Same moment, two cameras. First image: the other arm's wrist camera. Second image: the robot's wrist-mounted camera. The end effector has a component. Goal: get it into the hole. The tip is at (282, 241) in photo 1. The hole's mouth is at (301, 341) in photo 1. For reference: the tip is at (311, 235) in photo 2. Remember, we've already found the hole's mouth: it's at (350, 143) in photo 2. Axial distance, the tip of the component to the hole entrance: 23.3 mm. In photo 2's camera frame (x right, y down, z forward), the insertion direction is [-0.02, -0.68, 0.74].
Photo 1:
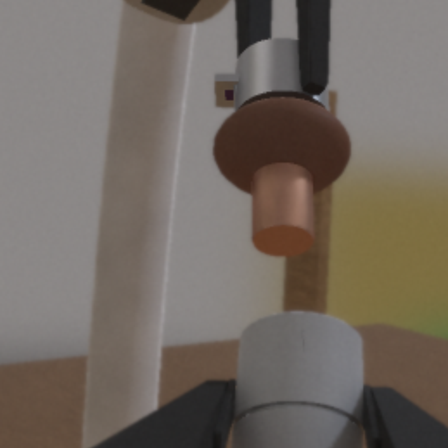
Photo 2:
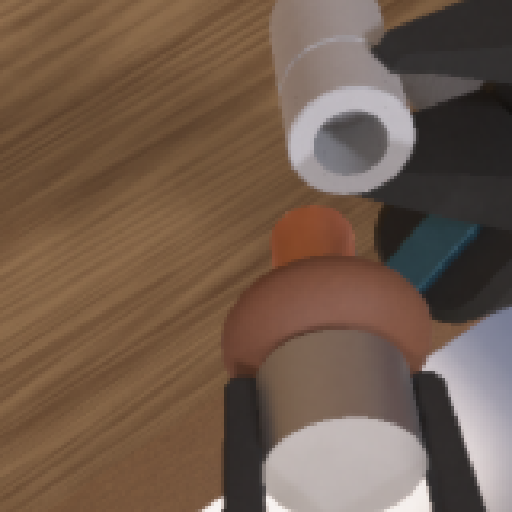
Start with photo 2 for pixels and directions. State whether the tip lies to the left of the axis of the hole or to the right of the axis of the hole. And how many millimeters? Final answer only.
left, 8.0 mm

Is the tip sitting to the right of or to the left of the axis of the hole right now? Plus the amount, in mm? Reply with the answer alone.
left, 8.0 mm

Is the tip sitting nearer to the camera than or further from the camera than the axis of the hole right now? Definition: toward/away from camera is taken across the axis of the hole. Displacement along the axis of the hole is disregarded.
nearer

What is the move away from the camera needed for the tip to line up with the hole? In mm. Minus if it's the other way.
+2.2

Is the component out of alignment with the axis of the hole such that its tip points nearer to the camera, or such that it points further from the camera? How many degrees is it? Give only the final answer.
nearer, 4°

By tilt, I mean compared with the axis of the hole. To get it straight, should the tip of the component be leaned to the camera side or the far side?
Lean it 4° to the far side.
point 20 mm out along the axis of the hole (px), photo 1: (305, 234)
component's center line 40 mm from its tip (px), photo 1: (281, 73)
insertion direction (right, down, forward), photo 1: [-0.04, 0.76, -0.65]
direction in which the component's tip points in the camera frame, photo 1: [0.02, 0.78, -0.62]
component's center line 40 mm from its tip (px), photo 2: (343, 464)
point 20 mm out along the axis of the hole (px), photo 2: (368, 222)
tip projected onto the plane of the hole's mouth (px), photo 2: (296, 142)
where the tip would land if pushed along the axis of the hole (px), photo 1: (275, 361)

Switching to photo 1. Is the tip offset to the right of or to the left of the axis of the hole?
left
